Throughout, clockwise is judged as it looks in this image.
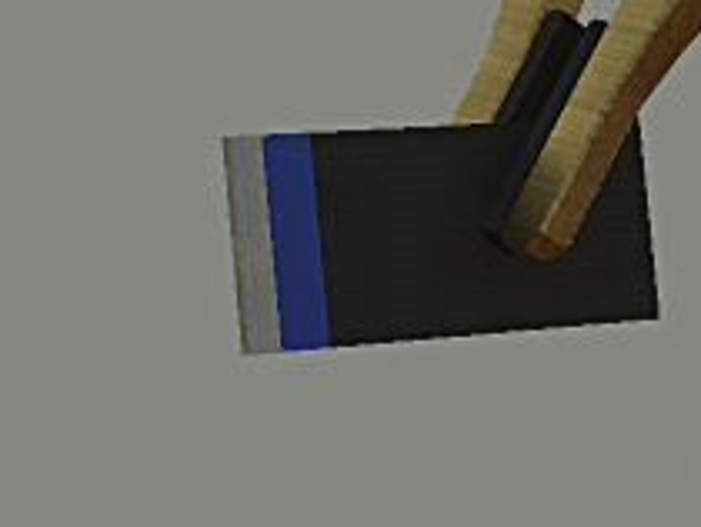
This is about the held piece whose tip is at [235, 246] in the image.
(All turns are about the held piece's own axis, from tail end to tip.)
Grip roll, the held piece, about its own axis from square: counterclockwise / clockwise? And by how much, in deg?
16 degrees counterclockwise
